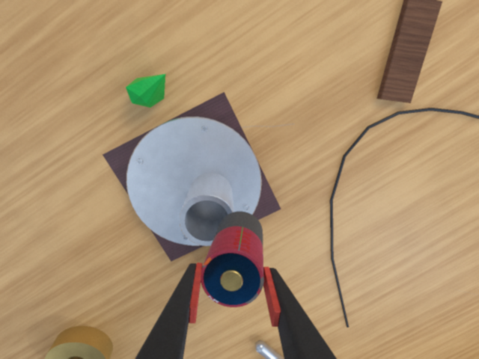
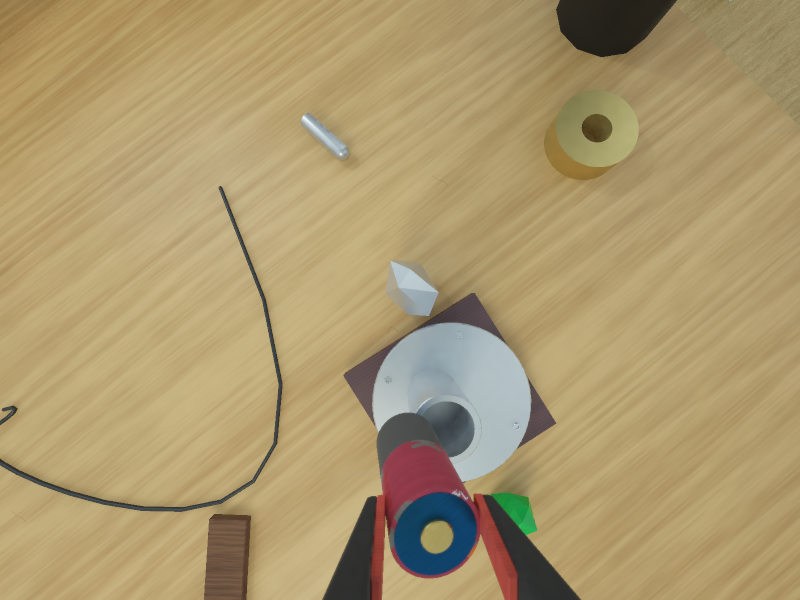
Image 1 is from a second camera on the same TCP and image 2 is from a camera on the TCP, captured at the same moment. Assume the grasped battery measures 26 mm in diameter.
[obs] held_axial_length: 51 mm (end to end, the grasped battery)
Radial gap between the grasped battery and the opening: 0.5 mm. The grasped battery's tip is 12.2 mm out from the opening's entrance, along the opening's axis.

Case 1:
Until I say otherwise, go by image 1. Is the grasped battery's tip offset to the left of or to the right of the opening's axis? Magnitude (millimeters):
Right, 19.8 mm

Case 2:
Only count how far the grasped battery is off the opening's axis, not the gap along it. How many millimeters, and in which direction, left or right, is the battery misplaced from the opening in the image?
19.8 mm, right
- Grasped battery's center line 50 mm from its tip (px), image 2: [436, 534]
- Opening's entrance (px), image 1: [206, 221]

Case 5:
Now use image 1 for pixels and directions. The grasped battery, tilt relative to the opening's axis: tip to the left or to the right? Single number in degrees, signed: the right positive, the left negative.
7

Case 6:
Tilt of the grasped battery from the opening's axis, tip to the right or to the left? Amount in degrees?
Right, 7°
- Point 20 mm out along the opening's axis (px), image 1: [204, 236]
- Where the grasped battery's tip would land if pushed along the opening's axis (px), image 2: [405, 429]
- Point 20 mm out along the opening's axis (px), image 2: [454, 450]

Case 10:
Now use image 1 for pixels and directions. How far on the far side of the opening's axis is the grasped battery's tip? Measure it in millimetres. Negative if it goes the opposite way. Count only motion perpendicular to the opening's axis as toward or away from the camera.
1.8

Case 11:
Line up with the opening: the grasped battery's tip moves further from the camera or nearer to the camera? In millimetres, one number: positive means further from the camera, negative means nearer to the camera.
-1.8
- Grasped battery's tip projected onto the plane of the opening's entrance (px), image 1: [239, 223]
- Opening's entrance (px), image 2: [446, 429]

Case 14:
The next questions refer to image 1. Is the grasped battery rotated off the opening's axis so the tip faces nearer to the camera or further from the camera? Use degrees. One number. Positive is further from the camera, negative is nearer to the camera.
4
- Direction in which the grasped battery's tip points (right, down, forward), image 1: [0.07, -0.20, 0.98]
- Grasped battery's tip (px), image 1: [240, 232]
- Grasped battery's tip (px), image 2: [406, 441]
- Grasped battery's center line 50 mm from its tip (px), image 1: [231, 279]

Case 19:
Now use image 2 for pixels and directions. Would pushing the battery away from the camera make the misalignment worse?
No

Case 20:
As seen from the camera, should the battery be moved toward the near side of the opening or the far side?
far
